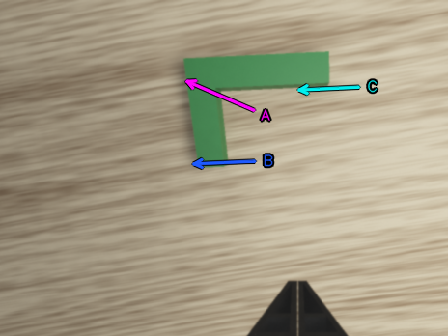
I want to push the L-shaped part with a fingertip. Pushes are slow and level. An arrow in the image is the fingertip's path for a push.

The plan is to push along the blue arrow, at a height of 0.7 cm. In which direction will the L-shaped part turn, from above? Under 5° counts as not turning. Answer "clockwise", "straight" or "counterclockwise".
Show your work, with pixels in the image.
The push goes from (254, 161) to (194, 163).
In the image, it goes mostly left.
The center of mass is at (240, 93).
The push's line passes below the center of mass.
Pushing left, below the center of mass, turns it clockwise.
Answer: clockwise
